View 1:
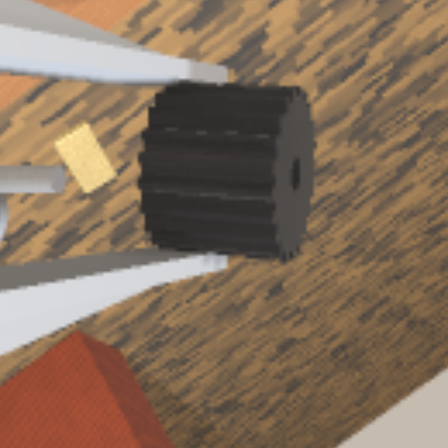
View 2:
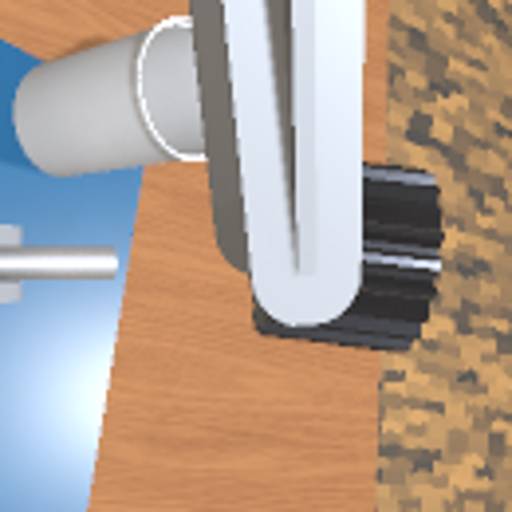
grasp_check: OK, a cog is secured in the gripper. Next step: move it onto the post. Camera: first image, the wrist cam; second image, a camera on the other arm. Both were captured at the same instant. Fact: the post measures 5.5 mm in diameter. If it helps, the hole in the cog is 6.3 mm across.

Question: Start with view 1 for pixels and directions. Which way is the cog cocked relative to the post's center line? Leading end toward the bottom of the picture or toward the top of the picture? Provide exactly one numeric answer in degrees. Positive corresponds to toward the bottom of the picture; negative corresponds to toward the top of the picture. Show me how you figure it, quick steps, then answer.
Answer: Leading end at x=170, y=165
20 mm back along its center line: x=274, y=172
If it were straight, that would be at x=270, y=166
The difference has a component of 6.3 px toward the bottom of the picture
At about 5.65 px/mm, that's 6.3 / 5.65 = 1.1 mm
Its rear end leans asin(1.1 / 20) = 3° that way, so its leading end points toward the top of the picture
Answer: -3

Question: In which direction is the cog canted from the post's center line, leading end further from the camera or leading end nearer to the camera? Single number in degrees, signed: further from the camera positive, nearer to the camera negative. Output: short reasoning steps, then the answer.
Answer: If it were straight, the cog would be seen about 62° from end-on
It's seen about 69° from end-on
Its rear end leans 69 - 62 = 7° further from the camera, so its leading end points nearer to the camera
Answer: -7

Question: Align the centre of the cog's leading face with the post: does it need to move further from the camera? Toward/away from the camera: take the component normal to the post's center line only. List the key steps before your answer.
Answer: View 1: leading end at x=170, y=165, post at x=58, y=179
View 2: leading end at x=269, y=243, post at x=114, y=262
Let g be the gap along the axis, d the offset away from view 1's camera, and s the offset downward in view 1
s ≈ -3.0 mm
In view 1 it looks 20.2 mm out along the axis: 0.83 g + 0.56 d + 0.01 s = 20.2
In view 2 it looks -3.2 mm across the axis (down is positive): 0.98 d + 0.2 s = -3.2
Solving: g = 26.2 mm, d = -2.7 mm
Answer: Yes
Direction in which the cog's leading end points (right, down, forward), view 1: [-0.94, -0.06, 0.32]
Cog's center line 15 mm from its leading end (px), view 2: x=358, y=254
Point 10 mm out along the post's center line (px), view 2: x=174, y=262
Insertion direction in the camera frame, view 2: [-1.00, 0.00, 0.03]
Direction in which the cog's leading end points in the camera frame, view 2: [-0.99, -0.12, 0.06]
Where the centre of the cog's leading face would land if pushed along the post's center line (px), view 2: x=113, y=243
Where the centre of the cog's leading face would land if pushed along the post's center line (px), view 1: x=51, y=164

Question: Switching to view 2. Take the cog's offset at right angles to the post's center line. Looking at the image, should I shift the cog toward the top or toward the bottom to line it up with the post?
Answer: Shift it toward the bottom of the image.

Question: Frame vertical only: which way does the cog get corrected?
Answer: Toward the bottom
